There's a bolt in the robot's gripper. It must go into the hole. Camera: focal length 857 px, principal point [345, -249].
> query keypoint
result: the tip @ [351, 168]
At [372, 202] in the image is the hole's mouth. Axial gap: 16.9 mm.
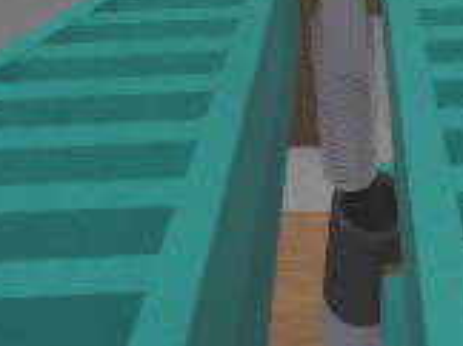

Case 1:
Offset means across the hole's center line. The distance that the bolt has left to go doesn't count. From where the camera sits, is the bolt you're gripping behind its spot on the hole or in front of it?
In front

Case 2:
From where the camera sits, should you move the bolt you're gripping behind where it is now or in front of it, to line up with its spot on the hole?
Behind

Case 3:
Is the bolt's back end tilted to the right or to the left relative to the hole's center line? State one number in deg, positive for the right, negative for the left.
-7

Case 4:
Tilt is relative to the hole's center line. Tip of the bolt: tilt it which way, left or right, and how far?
7° to the left
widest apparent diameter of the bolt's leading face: 56 px
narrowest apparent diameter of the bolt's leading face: 46 px
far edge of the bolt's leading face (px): [354, 145]
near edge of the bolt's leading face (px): [347, 192]
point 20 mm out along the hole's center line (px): [382, 122]
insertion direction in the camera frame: [-0.08, 0.92, 0.39]
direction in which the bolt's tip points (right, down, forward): [0.05, 0.92, 0.39]
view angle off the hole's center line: 39 deg
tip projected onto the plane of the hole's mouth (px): [343, 236]
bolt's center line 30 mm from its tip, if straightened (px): [366, 30]
